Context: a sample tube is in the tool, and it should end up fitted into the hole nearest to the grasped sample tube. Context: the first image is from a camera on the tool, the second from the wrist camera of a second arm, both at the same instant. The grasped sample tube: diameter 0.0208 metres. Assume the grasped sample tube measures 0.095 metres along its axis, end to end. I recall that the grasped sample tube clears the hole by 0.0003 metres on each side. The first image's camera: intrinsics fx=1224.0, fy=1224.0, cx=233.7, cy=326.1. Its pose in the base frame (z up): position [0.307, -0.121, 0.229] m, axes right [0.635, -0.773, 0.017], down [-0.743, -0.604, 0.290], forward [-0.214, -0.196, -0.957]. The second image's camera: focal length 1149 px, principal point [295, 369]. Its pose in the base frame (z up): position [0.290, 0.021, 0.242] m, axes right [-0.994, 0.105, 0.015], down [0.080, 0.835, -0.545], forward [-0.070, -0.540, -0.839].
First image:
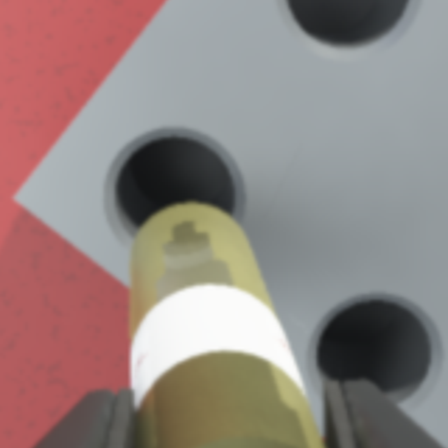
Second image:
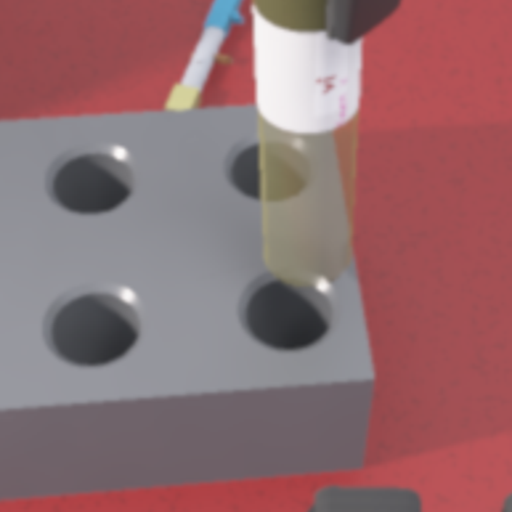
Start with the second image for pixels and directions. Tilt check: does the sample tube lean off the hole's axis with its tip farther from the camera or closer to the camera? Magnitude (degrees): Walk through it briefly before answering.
If it were straight, the sample tube would be seen about 39° from end-on
It's seen about 43° from end-on
Its tail end leans 43 - 39 = 4° farther from the camera, so its tip points closer to the camera
Answer: 4 degrees closer
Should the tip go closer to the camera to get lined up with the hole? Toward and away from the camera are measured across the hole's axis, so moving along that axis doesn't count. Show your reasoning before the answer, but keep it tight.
Tip at [307, 257], hole at [289, 309]
Gap along the axis ≈ 9.6 mm
Pushed straight in, it lands at [306, 281]
Its miss has a component of 27.9 px farther from the camera
Scale that way ≈ 3.28 px/mm
Offset = 27.9 / 3.28 = 8.5 mm
Answer: yes
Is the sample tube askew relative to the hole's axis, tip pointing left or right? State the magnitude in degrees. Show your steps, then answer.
Tip at [307, 257]
50 mm back along its center line: [308, 90]
If it were straight, that would be at [313, 103]
The difference has a component of 5.7 px left
At about 4.9 px/mm, that's 5.7 / 4.9 = 1.2 mm
Its tail end leans asin(1.2 / 50) = 1° that way, so its tip points right
Answer: 1 degree right
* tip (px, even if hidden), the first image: [190, 261]
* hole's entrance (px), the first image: [174, 198]
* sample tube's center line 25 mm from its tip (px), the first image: [199, 307]
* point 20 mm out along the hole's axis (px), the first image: [170, 222]
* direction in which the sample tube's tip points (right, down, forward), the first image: [-0.09, -0.33, 0.94]
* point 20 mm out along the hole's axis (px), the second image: [290, 257]
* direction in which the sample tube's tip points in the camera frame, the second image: [0.01, 0.61, 0.79]
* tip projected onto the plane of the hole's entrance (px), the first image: [191, 248]
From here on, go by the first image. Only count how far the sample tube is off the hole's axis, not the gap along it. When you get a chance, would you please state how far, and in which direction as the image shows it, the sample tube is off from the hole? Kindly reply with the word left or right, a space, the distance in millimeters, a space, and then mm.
right 2.9 mm
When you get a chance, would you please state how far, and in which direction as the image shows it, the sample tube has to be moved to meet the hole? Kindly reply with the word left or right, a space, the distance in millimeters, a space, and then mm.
left 2.9 mm
